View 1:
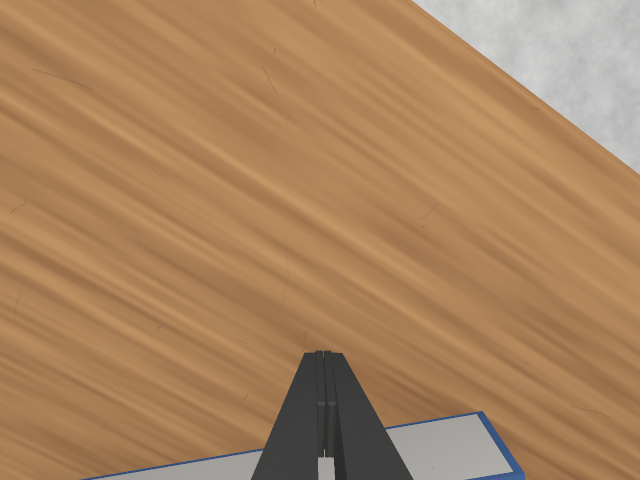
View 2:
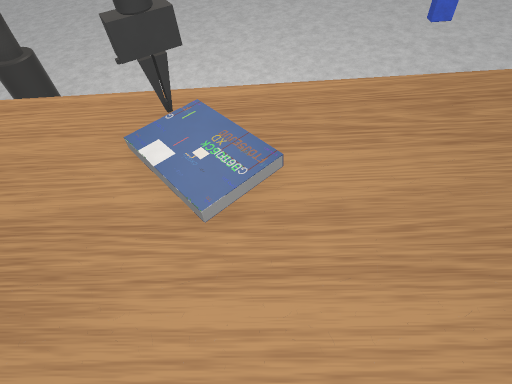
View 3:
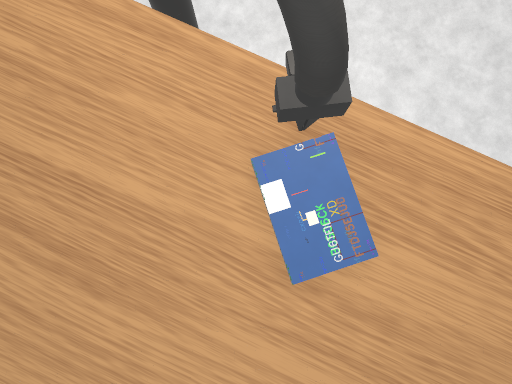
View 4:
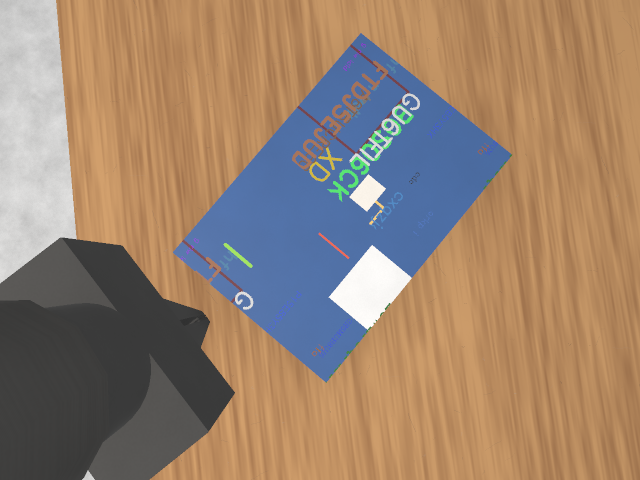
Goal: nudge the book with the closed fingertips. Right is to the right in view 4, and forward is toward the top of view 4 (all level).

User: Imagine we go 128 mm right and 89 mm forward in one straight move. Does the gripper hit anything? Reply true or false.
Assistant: true
